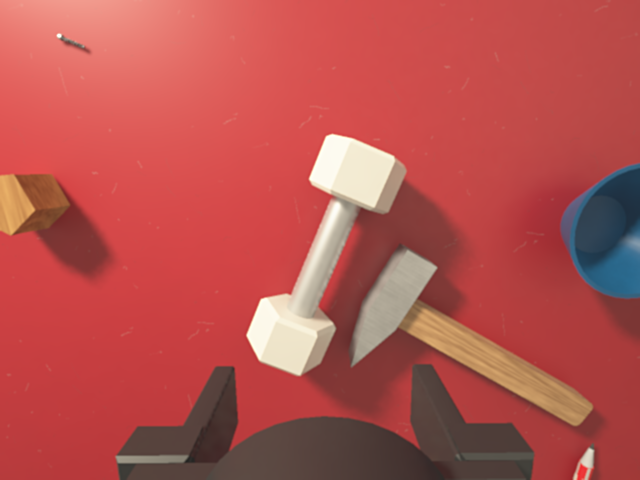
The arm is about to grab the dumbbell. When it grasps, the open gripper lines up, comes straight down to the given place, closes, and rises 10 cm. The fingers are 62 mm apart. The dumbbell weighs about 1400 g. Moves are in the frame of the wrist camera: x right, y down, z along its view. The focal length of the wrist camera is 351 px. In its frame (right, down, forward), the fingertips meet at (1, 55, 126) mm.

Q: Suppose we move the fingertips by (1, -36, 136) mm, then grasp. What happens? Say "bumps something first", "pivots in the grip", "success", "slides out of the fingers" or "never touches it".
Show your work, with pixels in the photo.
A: Open fingertips: (281, 265) and (363, 264)
Their height above the table: 50 mm
Way in: clear.
Between the pads: nothing. They close 9 mm short of it.
Answer: never touches it
